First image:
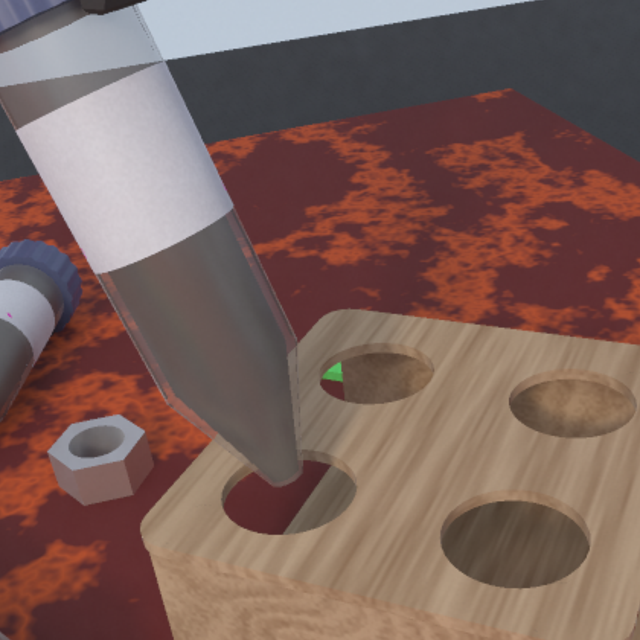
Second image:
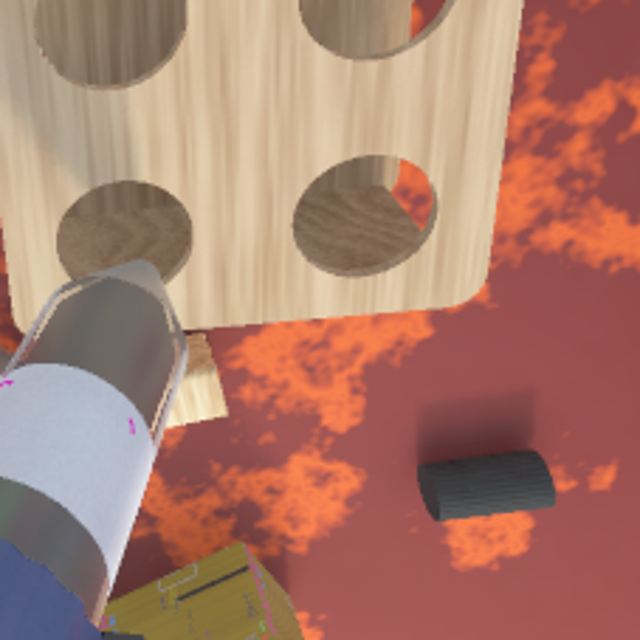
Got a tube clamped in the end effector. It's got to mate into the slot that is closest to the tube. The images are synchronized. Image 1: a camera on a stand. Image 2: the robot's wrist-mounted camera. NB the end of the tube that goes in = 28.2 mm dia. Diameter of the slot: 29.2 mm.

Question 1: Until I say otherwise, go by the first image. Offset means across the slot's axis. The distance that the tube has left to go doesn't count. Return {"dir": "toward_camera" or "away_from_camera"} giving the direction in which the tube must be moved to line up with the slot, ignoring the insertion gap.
{"dir": "away_from_camera"}
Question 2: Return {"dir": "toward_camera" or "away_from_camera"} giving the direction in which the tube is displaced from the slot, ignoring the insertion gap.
{"dir": "toward_camera"}
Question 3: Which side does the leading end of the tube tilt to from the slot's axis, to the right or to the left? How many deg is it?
17° right
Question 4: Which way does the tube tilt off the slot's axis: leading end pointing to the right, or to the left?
Right
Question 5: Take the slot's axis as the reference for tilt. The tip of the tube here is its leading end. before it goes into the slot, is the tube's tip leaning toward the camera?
yes
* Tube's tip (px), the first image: (287, 477)
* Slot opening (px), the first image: (289, 489)
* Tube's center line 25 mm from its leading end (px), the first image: (232, 371)
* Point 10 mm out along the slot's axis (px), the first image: (283, 452)
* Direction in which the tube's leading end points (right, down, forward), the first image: [0.39, 0.83, 0.39]
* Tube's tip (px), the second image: (142, 274)
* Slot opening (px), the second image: (124, 241)
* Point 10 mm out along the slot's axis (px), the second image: (130, 266)
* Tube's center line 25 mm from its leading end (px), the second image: (111, 340)
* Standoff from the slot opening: 0.71 cm
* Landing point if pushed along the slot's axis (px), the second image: (137, 256)
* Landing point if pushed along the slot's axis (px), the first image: (291, 504)
